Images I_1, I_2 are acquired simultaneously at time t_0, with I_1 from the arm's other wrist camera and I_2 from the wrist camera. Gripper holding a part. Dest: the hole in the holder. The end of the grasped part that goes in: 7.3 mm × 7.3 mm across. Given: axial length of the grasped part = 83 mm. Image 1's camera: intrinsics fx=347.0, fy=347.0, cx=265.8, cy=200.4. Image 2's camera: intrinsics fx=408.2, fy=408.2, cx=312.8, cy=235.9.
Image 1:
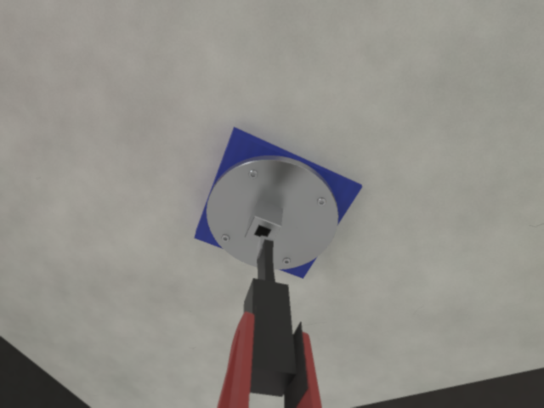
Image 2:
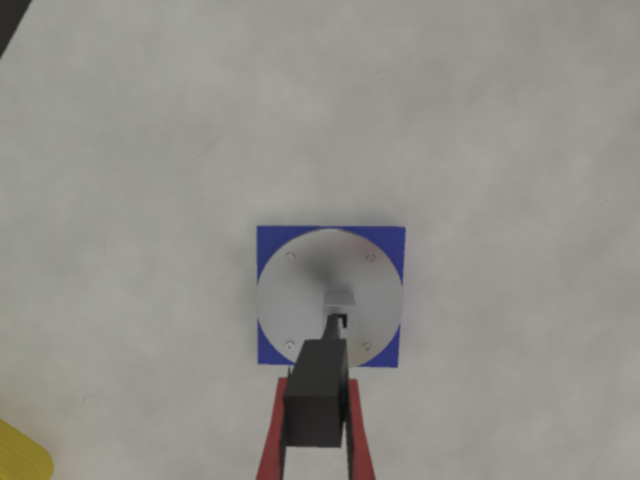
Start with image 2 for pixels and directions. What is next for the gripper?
Swing the part's tail end 7° right, pivoting on its tip. Turn it 6° clockwise, as seen from its tail end. Shift the part 2.2 mm right and 0.8 mm away from the camera. Then push it straight in.
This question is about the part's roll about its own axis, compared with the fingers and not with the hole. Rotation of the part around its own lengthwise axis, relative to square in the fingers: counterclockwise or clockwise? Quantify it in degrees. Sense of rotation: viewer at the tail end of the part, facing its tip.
6° counterclockwise
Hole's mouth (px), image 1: (262, 232)
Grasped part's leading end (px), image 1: (264, 240)
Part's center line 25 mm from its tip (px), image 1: (265, 271)
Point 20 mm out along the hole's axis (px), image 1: (258, 253)
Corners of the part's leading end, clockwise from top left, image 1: (261, 235), (270, 237), (267, 244), (259, 242)
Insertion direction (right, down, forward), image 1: [0.09, -0.51, 0.85]
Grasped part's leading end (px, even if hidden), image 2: (335, 324)
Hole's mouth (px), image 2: (339, 320)
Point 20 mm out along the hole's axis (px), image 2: (341, 336)
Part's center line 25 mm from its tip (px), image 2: (330, 344)
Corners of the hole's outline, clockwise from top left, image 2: (331, 313), (347, 313), (347, 328), (331, 328)
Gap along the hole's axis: 5.8 mm
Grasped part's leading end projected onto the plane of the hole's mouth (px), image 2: (335, 319)
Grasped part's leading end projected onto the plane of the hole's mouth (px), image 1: (265, 234)
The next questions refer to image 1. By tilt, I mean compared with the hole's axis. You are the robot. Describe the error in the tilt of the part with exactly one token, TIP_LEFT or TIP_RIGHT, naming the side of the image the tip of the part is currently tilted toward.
TIP_LEFT
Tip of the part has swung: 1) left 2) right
1
